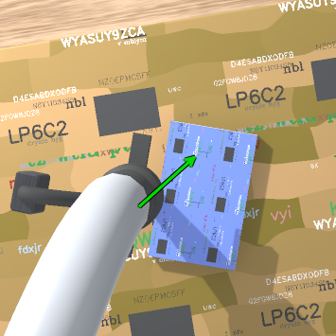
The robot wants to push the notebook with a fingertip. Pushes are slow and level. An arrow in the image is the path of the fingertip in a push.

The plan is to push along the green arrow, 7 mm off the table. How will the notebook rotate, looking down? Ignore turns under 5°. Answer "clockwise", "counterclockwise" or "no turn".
clockwise
